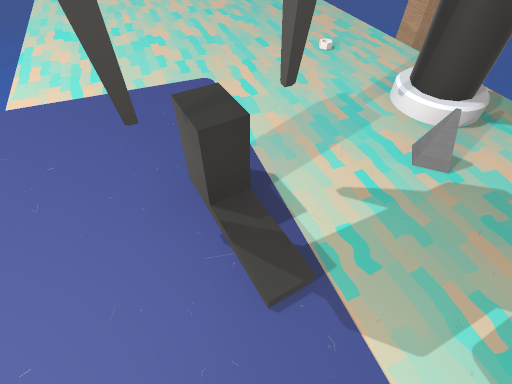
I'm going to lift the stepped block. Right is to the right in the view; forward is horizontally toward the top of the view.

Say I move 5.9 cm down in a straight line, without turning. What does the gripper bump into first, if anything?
Nothing
